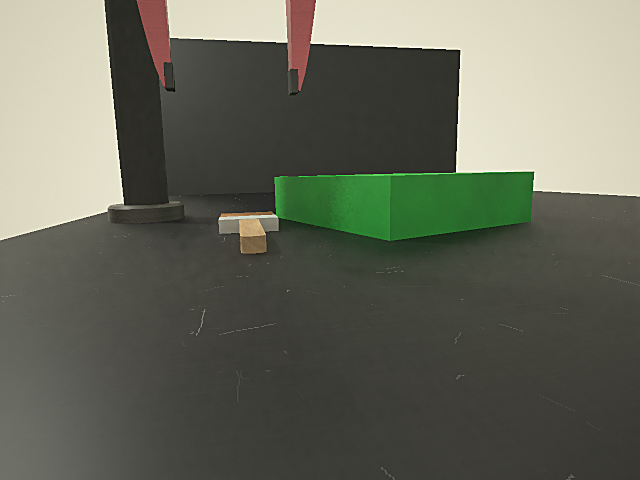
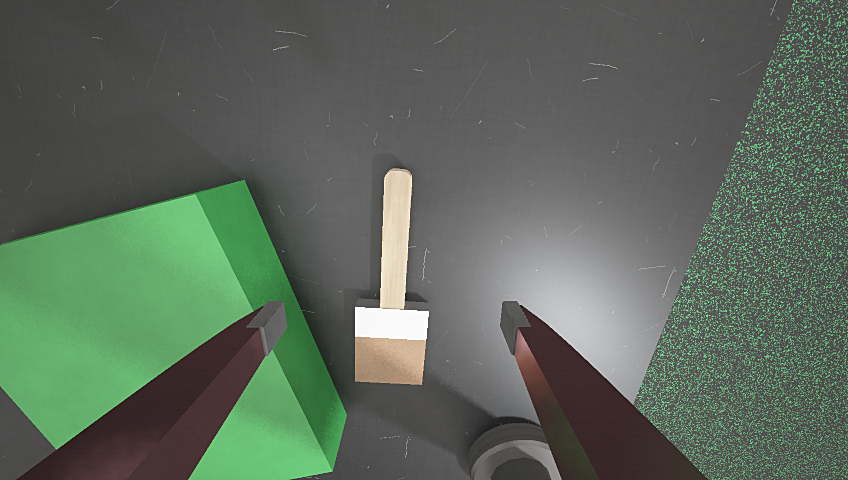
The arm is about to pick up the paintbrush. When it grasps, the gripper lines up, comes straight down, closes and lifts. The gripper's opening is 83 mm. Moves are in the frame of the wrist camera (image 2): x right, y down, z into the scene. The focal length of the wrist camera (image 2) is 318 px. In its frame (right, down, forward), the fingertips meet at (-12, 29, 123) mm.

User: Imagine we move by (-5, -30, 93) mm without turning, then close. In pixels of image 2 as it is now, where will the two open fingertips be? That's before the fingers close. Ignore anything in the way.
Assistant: (338, 238) and (460, 238)

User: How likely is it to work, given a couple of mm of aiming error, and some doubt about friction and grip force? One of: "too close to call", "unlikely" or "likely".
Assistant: unlikely

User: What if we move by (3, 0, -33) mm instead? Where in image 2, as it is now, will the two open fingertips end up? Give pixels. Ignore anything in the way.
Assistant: (243, 341) and (538, 341)

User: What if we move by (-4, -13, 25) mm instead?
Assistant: (300, 273) and (478, 273)
